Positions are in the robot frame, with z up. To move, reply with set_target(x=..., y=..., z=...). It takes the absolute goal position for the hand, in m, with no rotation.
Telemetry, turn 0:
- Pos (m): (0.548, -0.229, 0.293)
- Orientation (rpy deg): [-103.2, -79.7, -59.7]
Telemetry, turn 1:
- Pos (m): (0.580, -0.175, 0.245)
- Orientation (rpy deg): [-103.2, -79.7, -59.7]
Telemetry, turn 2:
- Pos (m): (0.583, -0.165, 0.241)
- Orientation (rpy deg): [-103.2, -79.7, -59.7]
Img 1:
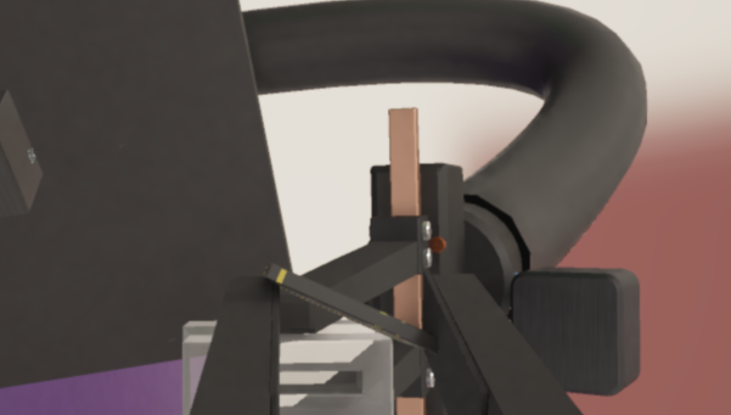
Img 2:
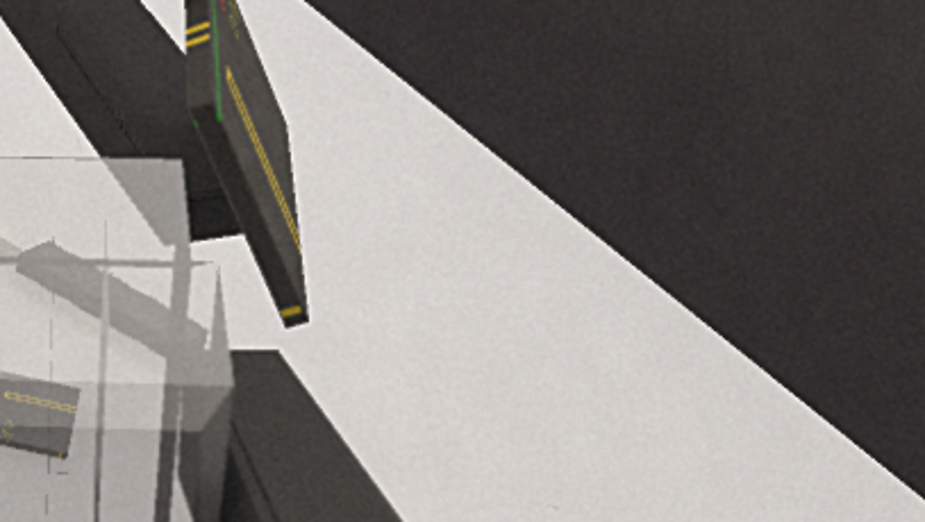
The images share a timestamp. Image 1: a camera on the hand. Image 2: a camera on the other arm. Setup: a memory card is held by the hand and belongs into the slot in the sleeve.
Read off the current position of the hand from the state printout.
(0.583, -0.165, 0.241)

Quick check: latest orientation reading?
[-103.2, -79.7, -59.7]
